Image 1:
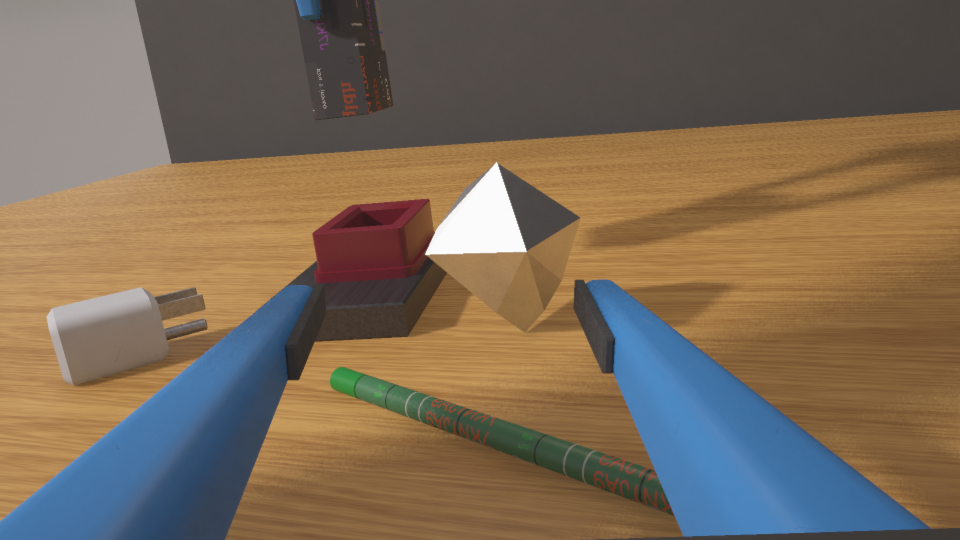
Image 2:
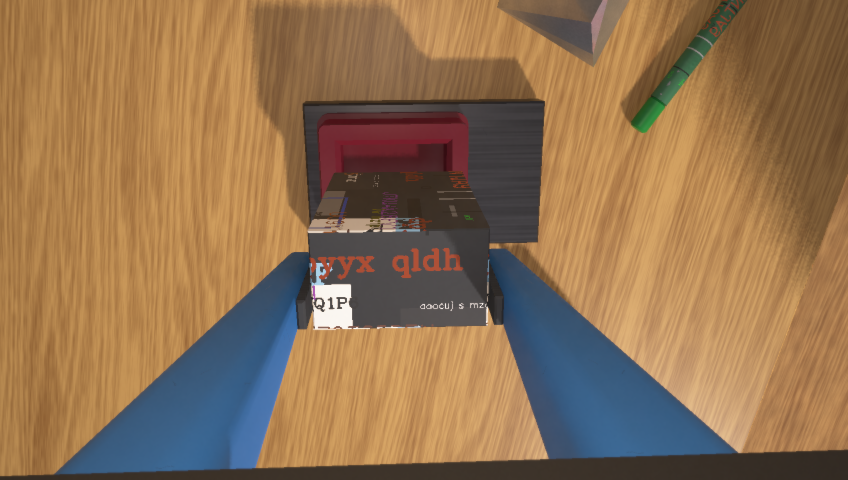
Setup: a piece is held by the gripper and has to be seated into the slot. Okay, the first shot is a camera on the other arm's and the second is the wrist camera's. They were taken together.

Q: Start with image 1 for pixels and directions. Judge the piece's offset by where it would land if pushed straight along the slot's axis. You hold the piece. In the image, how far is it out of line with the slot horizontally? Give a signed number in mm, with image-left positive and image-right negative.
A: +1.0 mm
